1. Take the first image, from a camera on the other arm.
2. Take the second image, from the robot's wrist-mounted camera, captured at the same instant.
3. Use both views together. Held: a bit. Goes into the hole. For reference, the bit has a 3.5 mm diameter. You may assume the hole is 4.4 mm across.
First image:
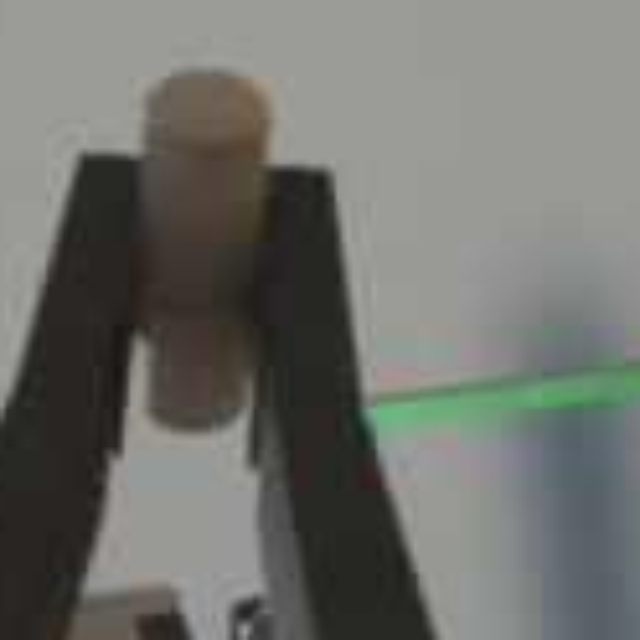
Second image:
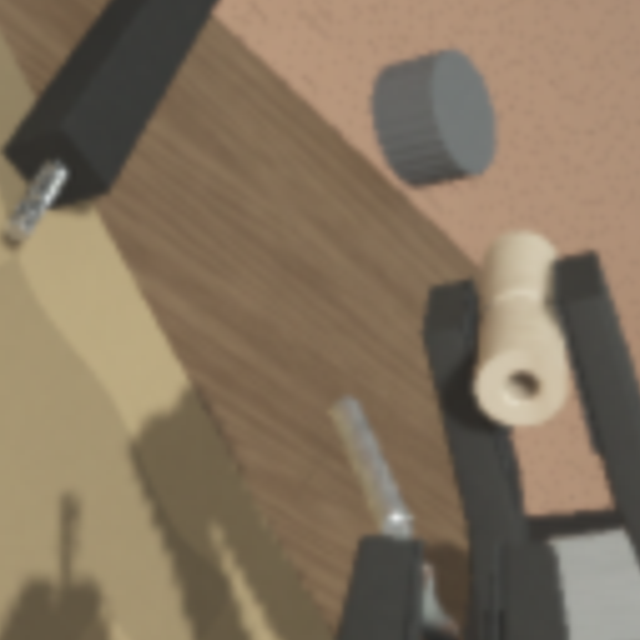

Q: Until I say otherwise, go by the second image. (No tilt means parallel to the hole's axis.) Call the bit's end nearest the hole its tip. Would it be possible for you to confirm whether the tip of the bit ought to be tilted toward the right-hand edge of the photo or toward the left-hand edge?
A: It ought to be tilted toward the right-hand edge.

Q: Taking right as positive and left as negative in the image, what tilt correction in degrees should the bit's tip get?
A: 19°

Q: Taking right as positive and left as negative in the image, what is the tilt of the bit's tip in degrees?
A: -19°

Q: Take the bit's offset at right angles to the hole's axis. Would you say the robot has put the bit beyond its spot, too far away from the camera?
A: No

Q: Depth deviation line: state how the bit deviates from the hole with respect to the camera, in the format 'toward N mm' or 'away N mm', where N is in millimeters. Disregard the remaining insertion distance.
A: toward 1.9 mm

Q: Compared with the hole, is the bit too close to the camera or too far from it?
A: Too close

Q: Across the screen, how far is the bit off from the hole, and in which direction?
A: 20.9 mm to the left
